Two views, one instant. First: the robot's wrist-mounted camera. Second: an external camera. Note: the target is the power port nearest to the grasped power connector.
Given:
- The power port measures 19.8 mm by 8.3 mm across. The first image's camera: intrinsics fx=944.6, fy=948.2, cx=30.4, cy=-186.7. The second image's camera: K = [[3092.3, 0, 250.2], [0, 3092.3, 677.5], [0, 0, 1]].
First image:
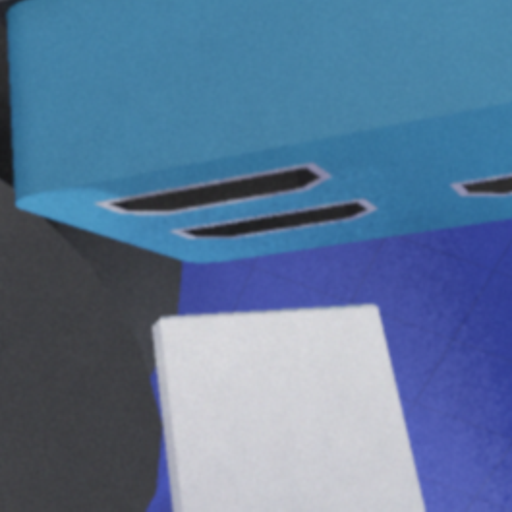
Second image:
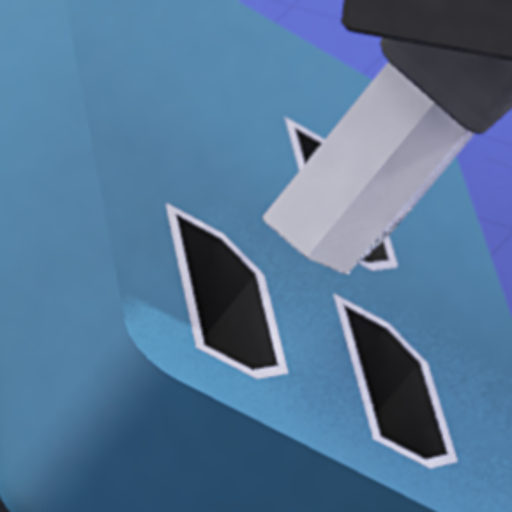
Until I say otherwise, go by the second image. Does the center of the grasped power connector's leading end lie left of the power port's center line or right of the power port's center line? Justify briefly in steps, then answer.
Tip at (331, 223), power port at (228, 298)
Gap along the axis ≈ 10.3 mm
Pushed straight in, it lands at (259, 310)
Its miss has a component of 32.0 px right
Scale that way ≈ 11.7 px/mm
Offset = 32.0 / 11.7 = 2.7 mm
Final answer: Right

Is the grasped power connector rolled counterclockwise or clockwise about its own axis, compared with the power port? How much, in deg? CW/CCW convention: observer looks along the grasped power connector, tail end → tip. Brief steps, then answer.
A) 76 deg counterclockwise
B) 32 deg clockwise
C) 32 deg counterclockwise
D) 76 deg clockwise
Across its tip, its midline runs from (295, 191) to (367, 255)
Matched to the power port, that would run from (293, 202) to (369, 244)
So it's rolled about 32° clockwise
Final answer: B

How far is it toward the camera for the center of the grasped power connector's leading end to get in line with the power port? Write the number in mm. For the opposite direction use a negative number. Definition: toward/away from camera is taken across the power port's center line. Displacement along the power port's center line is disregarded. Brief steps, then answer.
The second image: tip at (331, 223), power port at (228, 298)
The first image: tip at (258, 316), power port at (217, 193)
Let g be the gap along the axis, d the offset away from the second image's camera, and s the offset to the right in the second image
s ≈ 2.7 mm
In the second image it looks 10.4 mm out along the axis: 0.92 g + 0.4 d = 10.4
In the first image it looks 1.9 mm across the axis (right is positive): 0.99 d - 0.16 s = 1.9
Solving: g = 10.3 mm, d = 2.4 mm
Final answer: 2.4

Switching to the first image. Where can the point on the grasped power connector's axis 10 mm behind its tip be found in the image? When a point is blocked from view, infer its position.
(280, 446)

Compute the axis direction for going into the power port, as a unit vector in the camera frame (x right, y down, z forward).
[-0.06, -0.83, 0.56]

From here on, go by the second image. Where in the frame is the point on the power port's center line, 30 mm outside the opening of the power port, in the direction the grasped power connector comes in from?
(444, 33)

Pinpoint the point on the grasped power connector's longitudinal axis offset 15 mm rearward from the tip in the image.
(440, 91)

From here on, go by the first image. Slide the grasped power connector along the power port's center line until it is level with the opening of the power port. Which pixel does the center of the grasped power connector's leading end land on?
(238, 198)
